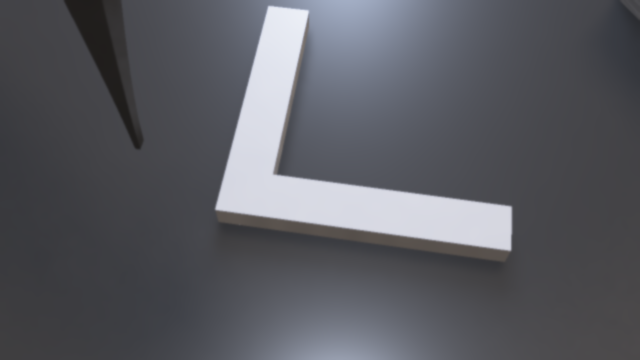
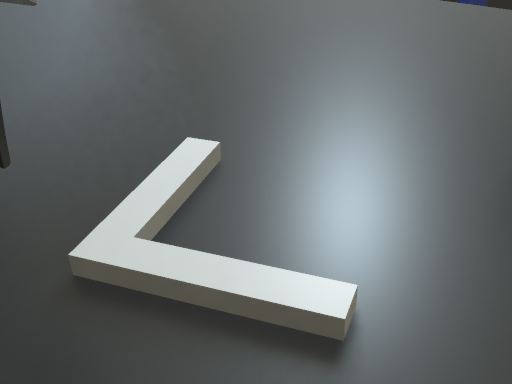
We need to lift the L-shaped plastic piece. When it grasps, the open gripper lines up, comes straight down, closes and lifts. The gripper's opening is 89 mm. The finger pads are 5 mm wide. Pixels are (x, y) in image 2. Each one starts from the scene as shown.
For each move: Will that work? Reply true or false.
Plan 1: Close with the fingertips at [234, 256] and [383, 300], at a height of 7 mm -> false
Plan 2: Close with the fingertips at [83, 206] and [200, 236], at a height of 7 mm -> true
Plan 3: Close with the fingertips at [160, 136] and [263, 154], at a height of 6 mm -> false
